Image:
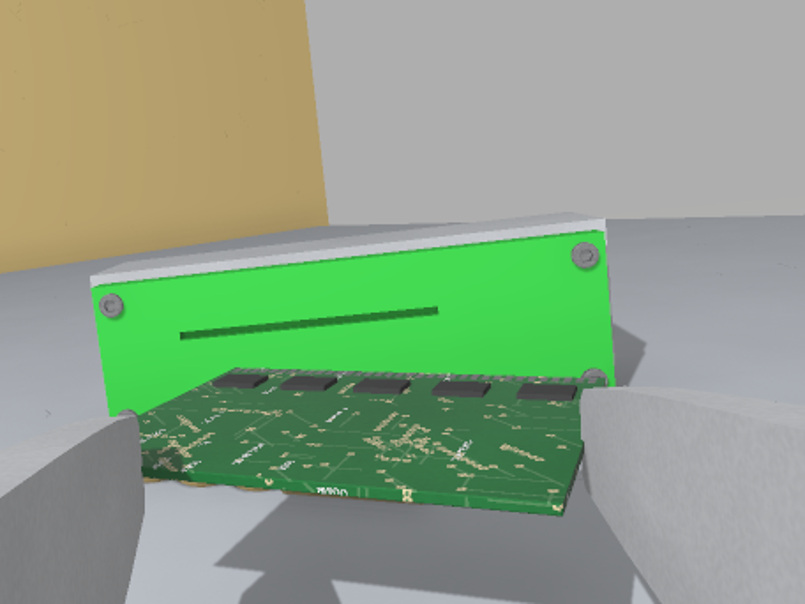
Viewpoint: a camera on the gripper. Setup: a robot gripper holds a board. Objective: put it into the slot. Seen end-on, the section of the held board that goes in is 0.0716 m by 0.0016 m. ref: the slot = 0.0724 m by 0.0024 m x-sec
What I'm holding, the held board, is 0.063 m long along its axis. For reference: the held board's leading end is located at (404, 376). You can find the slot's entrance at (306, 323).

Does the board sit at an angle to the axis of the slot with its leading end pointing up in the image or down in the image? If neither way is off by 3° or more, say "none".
none
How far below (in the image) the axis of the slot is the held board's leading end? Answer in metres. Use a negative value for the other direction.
-0.003
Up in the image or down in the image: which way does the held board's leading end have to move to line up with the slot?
down
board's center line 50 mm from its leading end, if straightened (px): (421, 456)
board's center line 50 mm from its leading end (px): (308, 454)
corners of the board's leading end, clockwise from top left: (242, 367), (596, 377), (597, 386), (242, 375)
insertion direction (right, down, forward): [0.14, -0.14, 0.98]
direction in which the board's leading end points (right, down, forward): [0.44, -0.16, 0.88]
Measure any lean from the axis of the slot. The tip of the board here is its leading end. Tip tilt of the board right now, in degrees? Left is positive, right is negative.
-18°
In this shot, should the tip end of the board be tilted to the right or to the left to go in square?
It should be tilted to the left.
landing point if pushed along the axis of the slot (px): (390, 313)
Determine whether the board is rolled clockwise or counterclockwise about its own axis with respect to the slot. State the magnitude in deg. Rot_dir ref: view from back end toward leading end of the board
clockwise, 3°
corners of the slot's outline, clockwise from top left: (181, 332), (435, 306), (436, 315), (182, 340)
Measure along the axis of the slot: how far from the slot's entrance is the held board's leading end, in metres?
Can't tell exactly from nearly end-on: about 0.066 to 0.093 m. A side view would help.
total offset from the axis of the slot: 0.023 m
